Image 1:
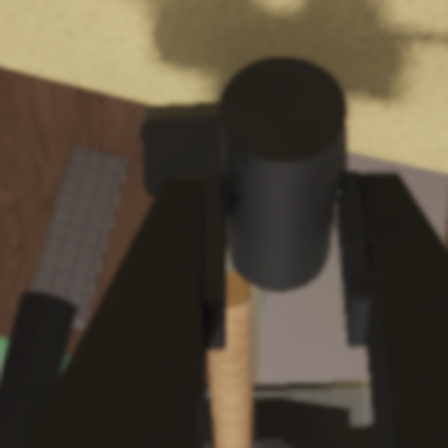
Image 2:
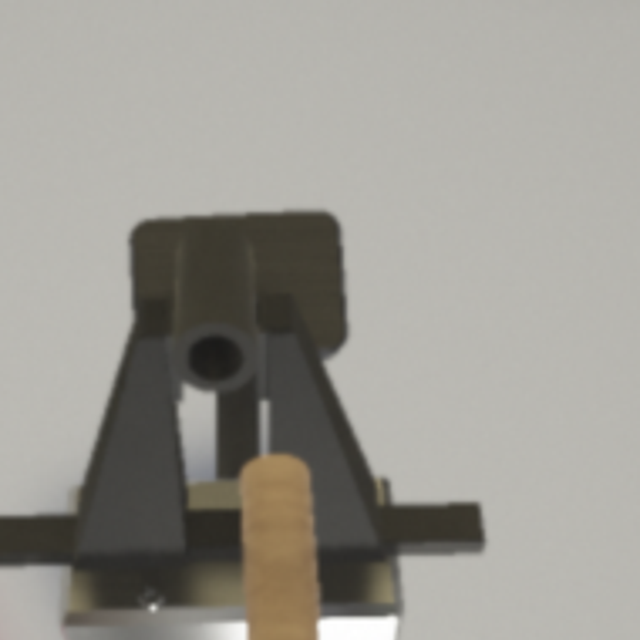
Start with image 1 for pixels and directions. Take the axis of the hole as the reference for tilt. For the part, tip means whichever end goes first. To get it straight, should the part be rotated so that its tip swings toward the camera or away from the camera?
Toward the camera

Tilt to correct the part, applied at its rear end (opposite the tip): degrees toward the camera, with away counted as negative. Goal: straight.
-11.6°

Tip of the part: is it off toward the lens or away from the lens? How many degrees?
Away from the lens, 11.6°

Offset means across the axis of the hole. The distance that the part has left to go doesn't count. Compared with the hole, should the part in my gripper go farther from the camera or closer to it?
It should go closer to the camera.

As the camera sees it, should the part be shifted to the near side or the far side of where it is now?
the near side

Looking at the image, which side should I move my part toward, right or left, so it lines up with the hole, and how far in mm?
Right, 8.0 mm
